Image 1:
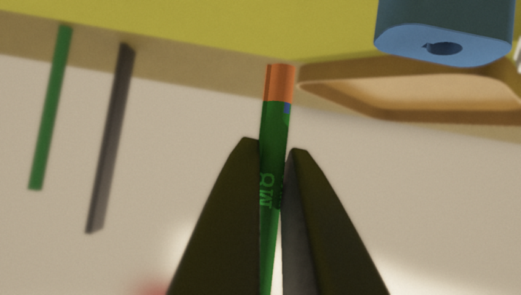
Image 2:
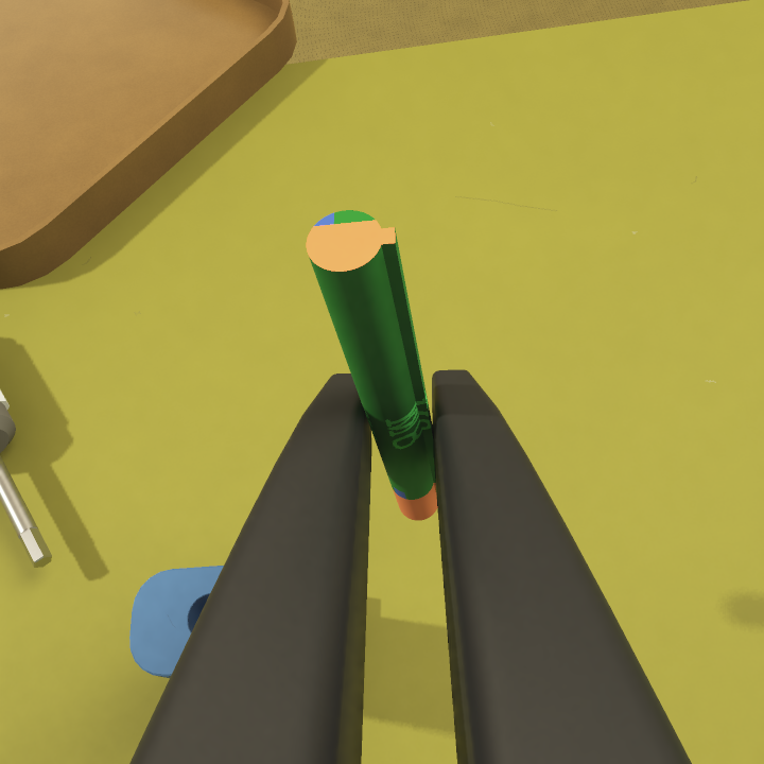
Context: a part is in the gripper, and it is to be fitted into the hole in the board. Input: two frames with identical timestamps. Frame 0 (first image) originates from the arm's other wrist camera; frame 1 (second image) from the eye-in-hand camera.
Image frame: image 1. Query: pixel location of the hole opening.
(443, 49)

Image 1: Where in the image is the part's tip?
(283, 66)

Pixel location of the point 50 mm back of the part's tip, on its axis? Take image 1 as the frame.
(265, 230)

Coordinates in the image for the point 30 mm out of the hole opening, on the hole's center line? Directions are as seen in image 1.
(432, 157)

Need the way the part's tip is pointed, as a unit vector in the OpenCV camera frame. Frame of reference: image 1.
[0.11, -0.99, 0.05]

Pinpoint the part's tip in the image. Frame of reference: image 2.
(418, 500)

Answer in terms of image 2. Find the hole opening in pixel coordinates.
(210, 617)

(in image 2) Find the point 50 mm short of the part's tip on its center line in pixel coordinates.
(381, 369)

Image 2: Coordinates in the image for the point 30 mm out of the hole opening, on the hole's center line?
(154, 589)

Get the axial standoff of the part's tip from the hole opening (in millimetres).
7 mm

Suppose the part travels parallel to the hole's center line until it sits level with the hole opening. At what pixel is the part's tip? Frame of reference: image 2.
(419, 511)

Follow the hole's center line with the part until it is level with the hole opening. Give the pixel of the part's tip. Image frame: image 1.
(286, 45)

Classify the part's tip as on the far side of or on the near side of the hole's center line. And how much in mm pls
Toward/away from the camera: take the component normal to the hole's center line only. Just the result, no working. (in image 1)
far side, 5 mm

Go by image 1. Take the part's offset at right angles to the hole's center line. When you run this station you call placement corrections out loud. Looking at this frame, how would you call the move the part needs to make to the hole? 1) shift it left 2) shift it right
2

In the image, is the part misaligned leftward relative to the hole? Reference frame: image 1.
Yes

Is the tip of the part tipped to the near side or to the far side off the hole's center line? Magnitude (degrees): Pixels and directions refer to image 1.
near side, 4.5 degrees

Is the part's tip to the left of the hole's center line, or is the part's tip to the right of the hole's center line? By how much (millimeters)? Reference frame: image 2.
right, 40 mm

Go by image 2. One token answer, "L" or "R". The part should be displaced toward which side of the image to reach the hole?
L
